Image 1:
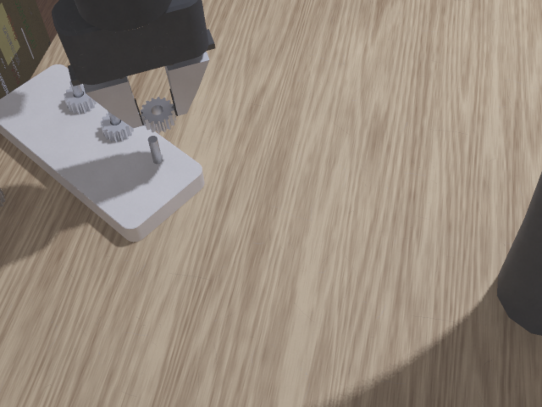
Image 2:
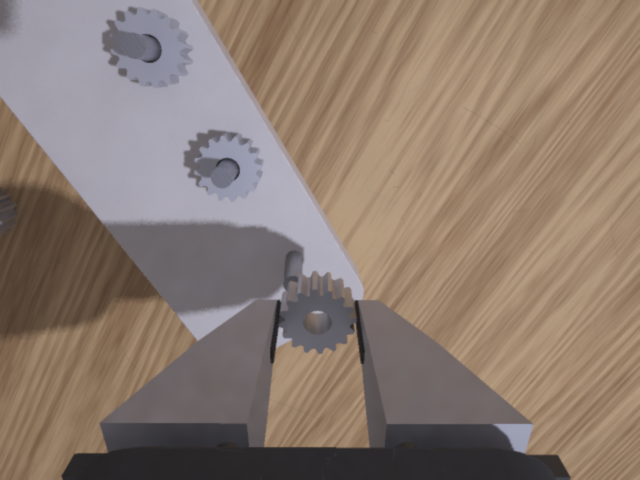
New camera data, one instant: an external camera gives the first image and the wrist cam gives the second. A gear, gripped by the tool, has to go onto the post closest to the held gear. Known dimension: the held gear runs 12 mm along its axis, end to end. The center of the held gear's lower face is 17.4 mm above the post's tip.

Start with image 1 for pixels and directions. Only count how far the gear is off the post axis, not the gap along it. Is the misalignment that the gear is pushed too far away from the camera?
Yes
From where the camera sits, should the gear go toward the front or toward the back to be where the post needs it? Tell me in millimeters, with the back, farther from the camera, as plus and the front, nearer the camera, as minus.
-2 mm
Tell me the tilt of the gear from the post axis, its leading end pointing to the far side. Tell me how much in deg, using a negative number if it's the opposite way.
+5
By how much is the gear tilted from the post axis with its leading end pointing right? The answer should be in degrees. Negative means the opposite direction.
+2
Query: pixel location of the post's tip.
(152, 139)
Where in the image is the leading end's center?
(160, 120)
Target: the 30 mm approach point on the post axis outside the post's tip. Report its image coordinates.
(146, 112)
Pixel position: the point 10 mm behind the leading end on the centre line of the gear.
(157, 111)
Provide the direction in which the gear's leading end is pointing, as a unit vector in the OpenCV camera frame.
[0.03, 0.51, 0.86]
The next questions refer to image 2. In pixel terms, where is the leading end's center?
(317, 302)
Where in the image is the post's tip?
(292, 284)
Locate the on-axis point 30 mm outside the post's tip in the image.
(291, 325)
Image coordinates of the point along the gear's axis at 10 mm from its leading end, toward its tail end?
(317, 319)
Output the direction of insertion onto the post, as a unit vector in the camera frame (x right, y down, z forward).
[-0.04, -0.35, 0.93]
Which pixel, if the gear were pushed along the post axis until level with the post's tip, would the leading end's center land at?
(315, 280)
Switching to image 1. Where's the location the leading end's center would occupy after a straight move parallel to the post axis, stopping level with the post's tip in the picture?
(163, 135)
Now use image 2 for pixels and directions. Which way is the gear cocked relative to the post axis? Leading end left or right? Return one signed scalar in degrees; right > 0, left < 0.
+2
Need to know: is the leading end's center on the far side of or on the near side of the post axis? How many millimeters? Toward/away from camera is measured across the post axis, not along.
Near side, 1 mm
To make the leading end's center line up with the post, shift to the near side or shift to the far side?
Far side
